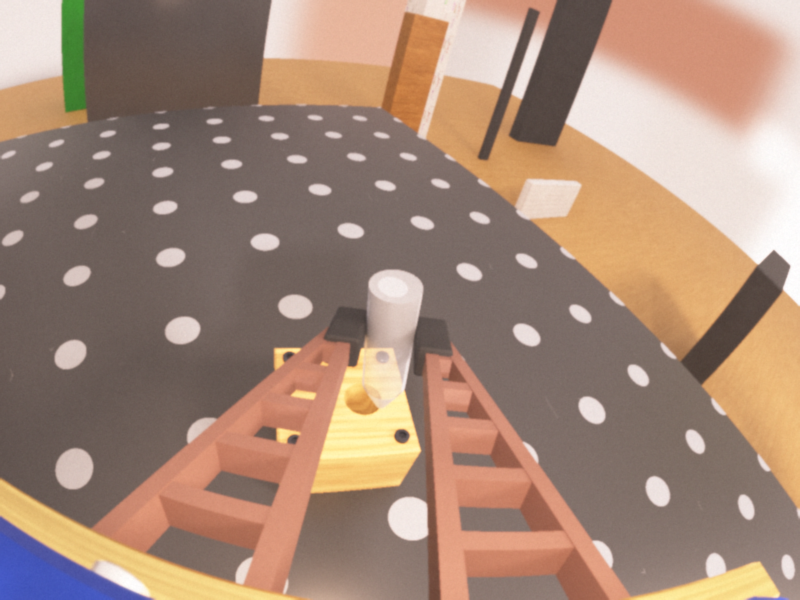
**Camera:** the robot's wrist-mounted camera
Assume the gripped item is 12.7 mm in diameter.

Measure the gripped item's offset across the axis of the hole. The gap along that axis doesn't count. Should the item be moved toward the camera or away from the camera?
away from the camera
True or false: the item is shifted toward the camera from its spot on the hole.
True
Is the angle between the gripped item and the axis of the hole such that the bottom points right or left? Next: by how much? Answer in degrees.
Right, 7°
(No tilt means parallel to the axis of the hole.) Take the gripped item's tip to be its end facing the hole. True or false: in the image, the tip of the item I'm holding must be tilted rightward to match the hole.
False
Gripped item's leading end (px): [380, 404]
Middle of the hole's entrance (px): [362, 398]
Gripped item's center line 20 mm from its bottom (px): [386, 363]
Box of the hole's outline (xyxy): [343, 383, 381, 415]
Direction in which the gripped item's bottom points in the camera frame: [-0.11, 0.76, 0.64]
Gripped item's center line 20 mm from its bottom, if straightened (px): [394, 365]
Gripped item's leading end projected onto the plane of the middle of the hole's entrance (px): [375, 420]
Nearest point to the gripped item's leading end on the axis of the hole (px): [367, 382]
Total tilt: 7°
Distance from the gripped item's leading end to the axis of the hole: 9 mm
